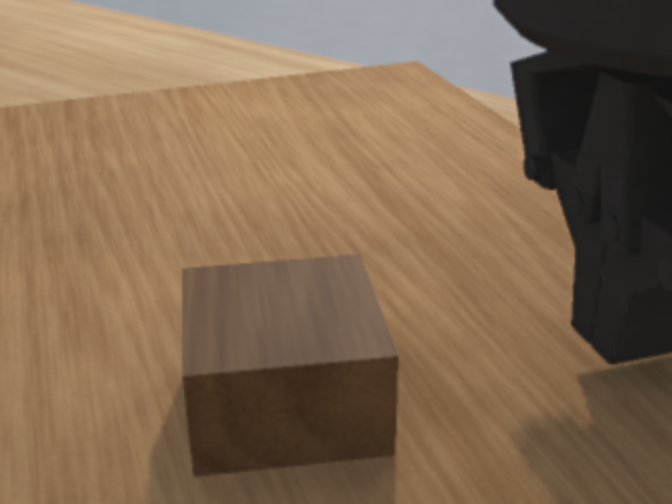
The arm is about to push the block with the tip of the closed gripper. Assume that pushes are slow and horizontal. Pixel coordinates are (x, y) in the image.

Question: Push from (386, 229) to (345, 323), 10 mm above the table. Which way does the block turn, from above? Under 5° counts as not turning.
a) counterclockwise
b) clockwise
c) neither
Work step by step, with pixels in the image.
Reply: In the image, it goes mostly down.
The center of mass is at (283, 356). Projected to the push's height, it's at (282, 350).
The push's line passes right of the center of mass.
Pushing down, right of the center of mass, turns it clockwise.
Answer: b
